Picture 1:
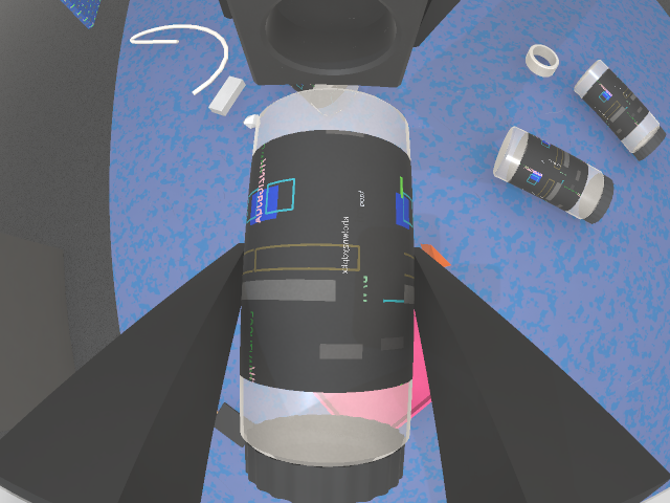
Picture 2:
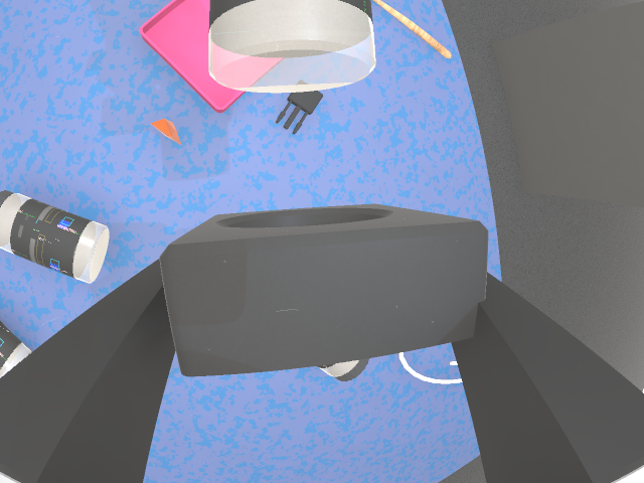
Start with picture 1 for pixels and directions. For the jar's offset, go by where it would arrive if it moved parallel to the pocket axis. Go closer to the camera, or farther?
Farther.
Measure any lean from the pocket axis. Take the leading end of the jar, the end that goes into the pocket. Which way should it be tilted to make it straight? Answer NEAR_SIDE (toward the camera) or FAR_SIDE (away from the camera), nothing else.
NEAR_SIDE
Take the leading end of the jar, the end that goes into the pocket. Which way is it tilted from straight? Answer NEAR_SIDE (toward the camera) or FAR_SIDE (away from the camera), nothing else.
FAR_SIDE
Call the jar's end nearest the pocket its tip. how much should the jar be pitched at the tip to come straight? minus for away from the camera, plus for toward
+2°
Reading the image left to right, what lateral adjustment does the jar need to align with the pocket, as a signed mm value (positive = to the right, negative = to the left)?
-2 mm
